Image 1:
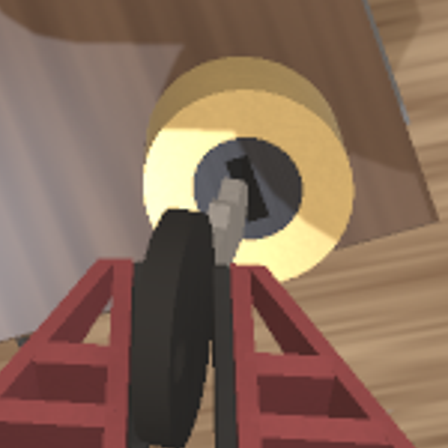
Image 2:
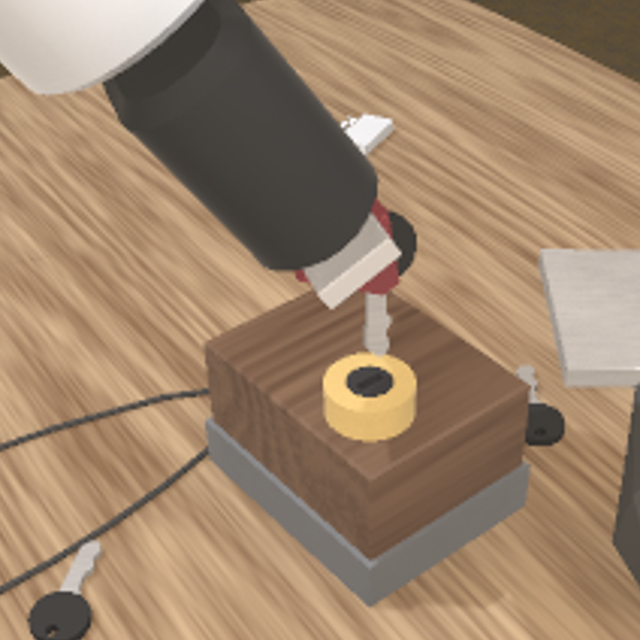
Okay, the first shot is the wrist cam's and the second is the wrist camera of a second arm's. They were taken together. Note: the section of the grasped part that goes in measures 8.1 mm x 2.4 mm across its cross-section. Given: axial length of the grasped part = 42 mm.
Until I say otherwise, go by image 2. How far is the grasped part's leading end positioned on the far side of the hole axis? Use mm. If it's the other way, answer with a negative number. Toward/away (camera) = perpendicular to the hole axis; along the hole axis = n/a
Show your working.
Image 2: tip at (378, 354), hole at (369, 381)
Image 1: tip at (237, 194), hole at (247, 188)
Let g be the gap along the axis, d the offset away from image 2's camera, and s the offset to the right in image 2
s ≈ 2.6 mm
In image 2 it looks 7.7 mm out along the axis: 0.77 g + 0.64 d = 7.7
In image 1 it looks -1.2 mm across the axis (right is positive): -0.89 d + 0.46 s = -1.2
Solving: g = 7.8 mm, d = 2.7 mm
=> 2.7
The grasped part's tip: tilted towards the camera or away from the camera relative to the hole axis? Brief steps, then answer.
Tip at (378, 354)
10 mm back along its center line: (379, 321)
If it were straight, that would be at (378, 326)
The difference has a component of 5.3 px away from the camera
At about 2.12 px/mm, that's 5.3 / 2.12 = 2.5 mm
Its rear end leans asin(2.5 / 10) = 14° that way, so its tip points towards the camera
=> Towards
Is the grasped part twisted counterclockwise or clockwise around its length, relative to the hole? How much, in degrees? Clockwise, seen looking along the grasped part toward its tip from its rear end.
Clockwise, 19°
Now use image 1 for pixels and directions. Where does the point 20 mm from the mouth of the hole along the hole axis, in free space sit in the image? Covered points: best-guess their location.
(257, 279)
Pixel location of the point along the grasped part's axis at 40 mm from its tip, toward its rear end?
(156, 365)
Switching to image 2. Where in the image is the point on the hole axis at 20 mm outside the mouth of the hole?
(369, 325)
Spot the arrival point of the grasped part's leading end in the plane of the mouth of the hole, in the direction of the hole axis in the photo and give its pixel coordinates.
(378, 375)
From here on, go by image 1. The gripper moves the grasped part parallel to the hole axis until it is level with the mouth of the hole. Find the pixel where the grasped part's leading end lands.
(234, 163)
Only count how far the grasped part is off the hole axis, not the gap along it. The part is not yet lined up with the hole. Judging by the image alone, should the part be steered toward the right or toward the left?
Toward the right
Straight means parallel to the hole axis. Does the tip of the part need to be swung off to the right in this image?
No.
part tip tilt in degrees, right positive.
12
